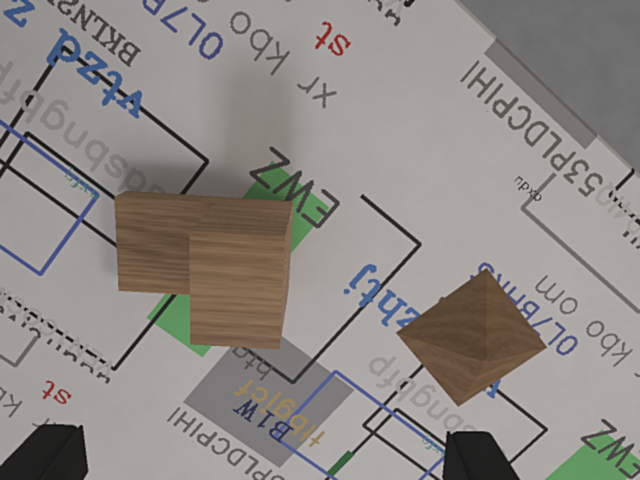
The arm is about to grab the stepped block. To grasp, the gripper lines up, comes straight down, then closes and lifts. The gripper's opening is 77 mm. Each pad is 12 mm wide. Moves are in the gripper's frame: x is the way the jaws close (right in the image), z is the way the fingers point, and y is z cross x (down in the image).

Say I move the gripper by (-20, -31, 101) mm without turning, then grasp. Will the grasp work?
No

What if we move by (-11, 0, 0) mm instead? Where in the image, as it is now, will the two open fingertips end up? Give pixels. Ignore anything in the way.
(36, 447) and (395, 453)

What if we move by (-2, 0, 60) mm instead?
(158, 326) and (395, 330)

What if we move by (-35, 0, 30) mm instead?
(4, 373) and (290, 378)

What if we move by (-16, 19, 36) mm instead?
(89, 423) and (353, 427)

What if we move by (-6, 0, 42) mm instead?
(128, 352) and (390, 357)

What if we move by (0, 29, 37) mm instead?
(150, 447) and (406, 451)
